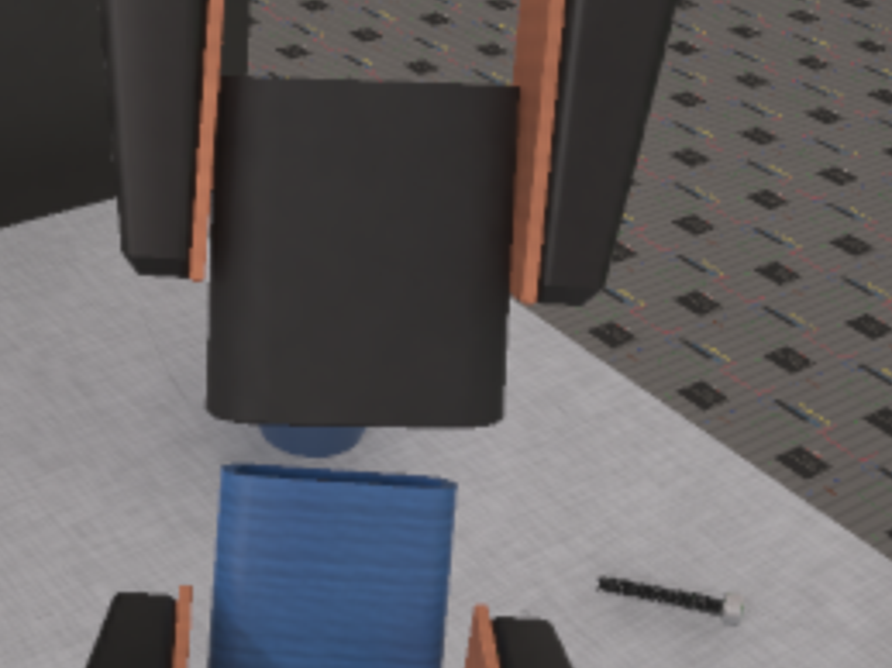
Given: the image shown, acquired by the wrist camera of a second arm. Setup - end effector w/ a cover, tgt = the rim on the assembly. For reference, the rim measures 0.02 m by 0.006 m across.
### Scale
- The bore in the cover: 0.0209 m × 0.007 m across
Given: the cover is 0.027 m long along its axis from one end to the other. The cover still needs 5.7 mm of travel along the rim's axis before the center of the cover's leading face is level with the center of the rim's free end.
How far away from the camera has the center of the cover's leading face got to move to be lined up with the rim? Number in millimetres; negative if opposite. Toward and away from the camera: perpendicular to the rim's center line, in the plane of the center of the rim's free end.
3
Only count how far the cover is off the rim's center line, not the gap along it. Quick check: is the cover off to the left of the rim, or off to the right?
It's off to the right.
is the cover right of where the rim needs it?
yes
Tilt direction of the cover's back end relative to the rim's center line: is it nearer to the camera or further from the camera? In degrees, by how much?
Nearer, 2°
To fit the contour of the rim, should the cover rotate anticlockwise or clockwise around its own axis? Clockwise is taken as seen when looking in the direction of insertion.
Clockwise
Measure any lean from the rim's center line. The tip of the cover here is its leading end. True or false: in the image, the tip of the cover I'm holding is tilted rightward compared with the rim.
True
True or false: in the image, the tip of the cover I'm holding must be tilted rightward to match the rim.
False
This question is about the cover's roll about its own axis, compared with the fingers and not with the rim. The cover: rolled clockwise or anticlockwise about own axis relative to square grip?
Anticlockwise
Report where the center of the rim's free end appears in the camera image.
(339, 476)
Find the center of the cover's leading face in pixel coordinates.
(354, 415)
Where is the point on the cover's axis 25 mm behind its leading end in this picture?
(366, 109)
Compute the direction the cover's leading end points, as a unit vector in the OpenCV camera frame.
[-0.03, 0.99, 0.11]
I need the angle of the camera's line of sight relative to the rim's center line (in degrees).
80°
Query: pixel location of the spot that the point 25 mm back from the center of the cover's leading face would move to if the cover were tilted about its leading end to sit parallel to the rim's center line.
(378, 110)
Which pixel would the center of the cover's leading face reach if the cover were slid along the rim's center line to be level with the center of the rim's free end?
(349, 484)
